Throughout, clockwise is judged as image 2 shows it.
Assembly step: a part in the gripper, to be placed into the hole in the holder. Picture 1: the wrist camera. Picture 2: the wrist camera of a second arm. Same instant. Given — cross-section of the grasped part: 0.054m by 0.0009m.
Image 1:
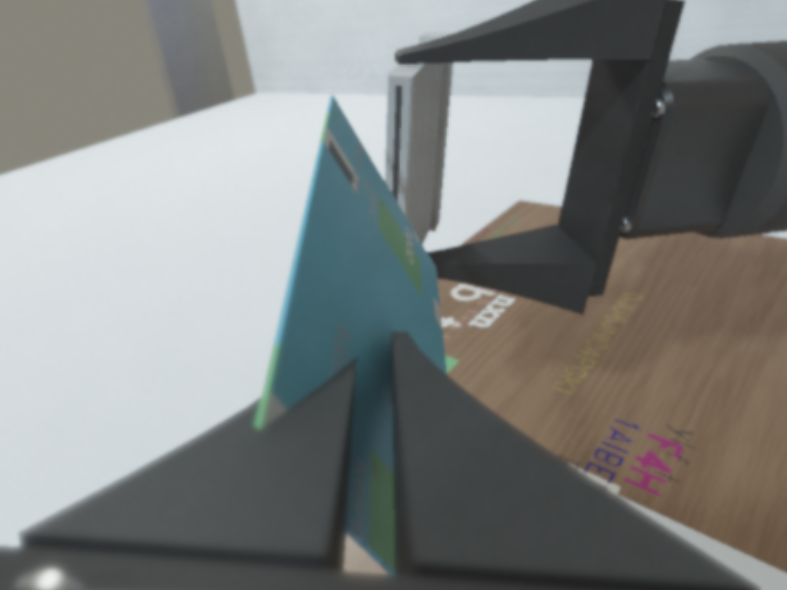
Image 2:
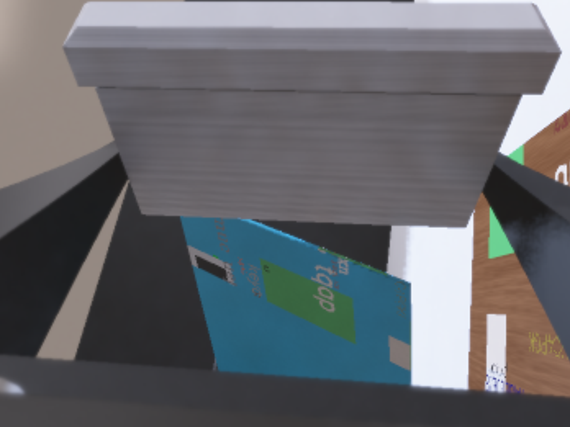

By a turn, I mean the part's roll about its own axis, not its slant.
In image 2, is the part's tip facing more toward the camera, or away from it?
Toward
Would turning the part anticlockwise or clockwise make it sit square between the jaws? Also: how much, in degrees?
Anticlockwise, 29 degrees
